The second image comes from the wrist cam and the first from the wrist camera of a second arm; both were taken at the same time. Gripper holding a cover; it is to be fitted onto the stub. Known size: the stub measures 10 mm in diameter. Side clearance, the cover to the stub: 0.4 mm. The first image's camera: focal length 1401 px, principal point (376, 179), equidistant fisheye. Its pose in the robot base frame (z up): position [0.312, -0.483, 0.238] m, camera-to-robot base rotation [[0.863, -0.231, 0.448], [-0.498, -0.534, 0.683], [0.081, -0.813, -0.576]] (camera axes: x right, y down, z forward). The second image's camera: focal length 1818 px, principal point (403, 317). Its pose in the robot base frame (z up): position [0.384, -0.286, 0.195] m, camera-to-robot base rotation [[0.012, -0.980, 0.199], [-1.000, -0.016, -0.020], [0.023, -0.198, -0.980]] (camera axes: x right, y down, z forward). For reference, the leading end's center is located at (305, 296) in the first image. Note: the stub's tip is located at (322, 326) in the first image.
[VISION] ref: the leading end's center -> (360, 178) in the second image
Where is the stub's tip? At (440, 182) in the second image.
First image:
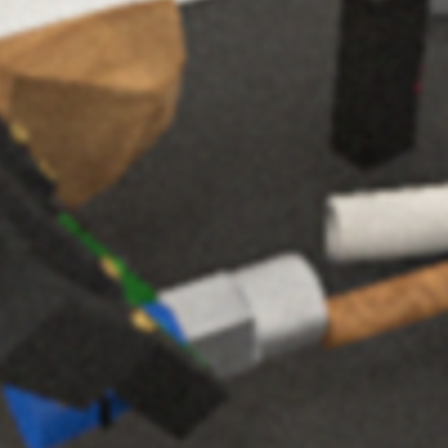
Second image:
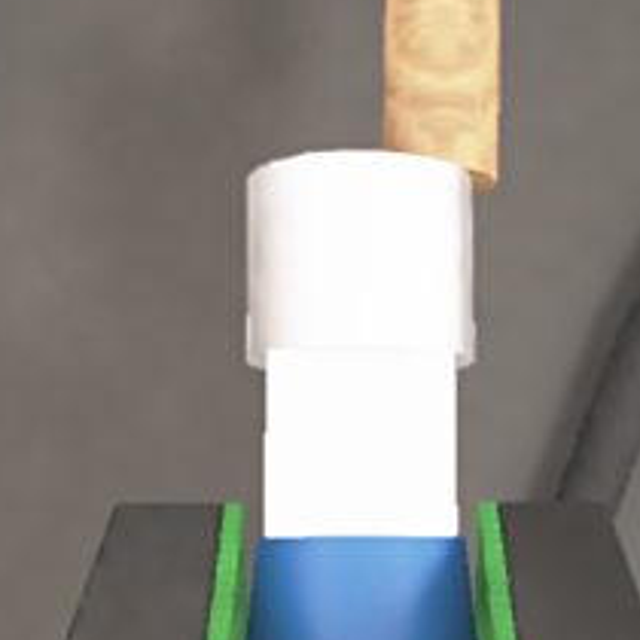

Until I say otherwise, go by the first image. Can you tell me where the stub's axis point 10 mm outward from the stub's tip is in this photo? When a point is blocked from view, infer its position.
(280, 339)

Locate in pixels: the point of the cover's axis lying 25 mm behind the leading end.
(199, 333)

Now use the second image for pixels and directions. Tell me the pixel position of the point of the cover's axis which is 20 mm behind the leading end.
(360, 409)

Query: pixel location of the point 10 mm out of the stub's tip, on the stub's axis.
(439, 294)

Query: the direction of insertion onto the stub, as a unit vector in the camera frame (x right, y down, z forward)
[0.01, -0.98, 0.20]

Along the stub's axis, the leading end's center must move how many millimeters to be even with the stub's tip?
0.5 mm

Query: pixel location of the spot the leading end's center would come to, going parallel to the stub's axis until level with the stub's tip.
(360, 172)

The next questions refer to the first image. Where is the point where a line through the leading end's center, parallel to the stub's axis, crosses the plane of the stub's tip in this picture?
(307, 296)

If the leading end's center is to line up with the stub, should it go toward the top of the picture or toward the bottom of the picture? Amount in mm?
7.0 mm down

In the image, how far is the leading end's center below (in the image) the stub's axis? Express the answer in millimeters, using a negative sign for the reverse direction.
-7.0

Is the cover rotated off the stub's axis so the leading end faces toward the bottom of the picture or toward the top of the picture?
Up

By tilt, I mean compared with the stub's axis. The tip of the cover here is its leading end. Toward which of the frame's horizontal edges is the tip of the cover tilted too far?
Toward the top edge

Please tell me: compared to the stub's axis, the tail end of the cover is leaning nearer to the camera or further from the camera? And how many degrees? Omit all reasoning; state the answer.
1 deg further

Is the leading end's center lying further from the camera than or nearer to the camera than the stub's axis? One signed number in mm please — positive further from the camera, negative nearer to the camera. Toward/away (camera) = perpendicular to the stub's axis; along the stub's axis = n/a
2.9

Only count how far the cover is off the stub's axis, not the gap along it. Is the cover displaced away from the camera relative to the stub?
Yes

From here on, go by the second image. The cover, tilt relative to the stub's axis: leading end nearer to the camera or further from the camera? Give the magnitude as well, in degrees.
2 deg nearer

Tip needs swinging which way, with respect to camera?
Away from the camera.

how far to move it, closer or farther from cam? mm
farther, 3.0 mm

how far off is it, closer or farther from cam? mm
closer, 3.0 mm
